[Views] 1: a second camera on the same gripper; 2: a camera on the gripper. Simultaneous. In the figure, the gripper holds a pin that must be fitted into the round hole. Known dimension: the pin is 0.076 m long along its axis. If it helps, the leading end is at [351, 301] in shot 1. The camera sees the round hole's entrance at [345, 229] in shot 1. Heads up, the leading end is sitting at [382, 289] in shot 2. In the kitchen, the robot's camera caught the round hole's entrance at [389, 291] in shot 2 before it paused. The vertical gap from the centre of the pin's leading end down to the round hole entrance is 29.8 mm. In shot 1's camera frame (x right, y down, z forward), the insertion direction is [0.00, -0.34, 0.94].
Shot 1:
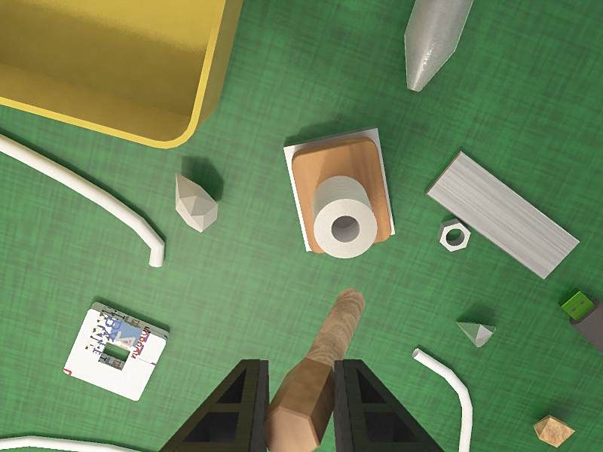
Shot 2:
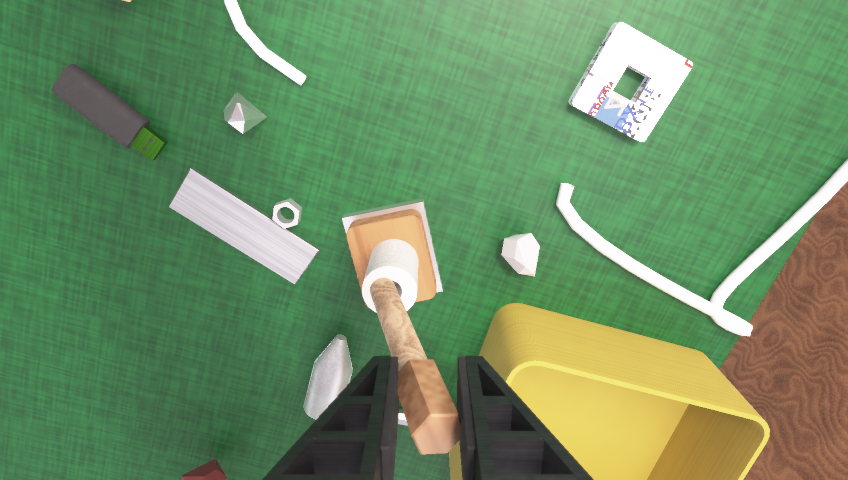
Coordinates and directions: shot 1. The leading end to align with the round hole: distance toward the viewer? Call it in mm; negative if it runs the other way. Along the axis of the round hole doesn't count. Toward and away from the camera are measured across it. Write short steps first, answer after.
Shot 1: leading end at [351, 301], round hole at [345, 229]
Shot 2: leading end at [382, 289], round hole at [389, 291]
Let g be the gap along the axis, d the offset away from shot 1's camera, and s the offset to the right in shot 1
s ≈ -2.9 mm
In shot 1 it looks 24.8 mm out along the axis: 0.35 g + 0.94 d + 0.02 s = 24.8
In shot 2 it looks -0.5 mm out along the axis: 0.44 g - 0.84 d + 0.32 s = -0.5
Solving: g = 30.1 mm, d = 15.2 mm
Final answer: 15.2

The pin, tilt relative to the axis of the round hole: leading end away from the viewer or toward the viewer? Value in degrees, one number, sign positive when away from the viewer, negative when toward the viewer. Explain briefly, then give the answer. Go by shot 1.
Leading end at [351, 301]
50 mm back along its center line: [316, 376]
If it were straight, that would be at [366, 390]
The difference has a component of 18.1 px toward the viewer
At about 3.23 px/mm, that's 18.1 / 3.23 = 5.6 mm
Its rear end leans asin(5.6 / 50) = 6° that way, so its leading end points away from the viewer
Final answer: 6

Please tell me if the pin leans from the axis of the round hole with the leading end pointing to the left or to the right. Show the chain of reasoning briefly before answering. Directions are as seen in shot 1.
Leading end at [351, 301]
50 mm back along its center line: [316, 376]
If it were straight, that would be at [366, 390]
The difference has a component of 46.8 px to the left
At about 3.8 px/mm, that's 46.8 / 3.8 = 12.3 mm
Its rear end leans asin(12.3 / 50) = 14° that way, so its leading end points to the right
Final answer: right
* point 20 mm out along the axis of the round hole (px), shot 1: [349, 248]
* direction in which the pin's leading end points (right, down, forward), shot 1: [0.26, -0.27, 0.93]
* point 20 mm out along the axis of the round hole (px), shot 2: [386, 313]
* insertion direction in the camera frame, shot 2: [0.00, -0.34, 0.94]
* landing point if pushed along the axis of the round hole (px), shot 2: [388, 258]
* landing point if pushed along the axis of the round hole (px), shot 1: [344, 266]
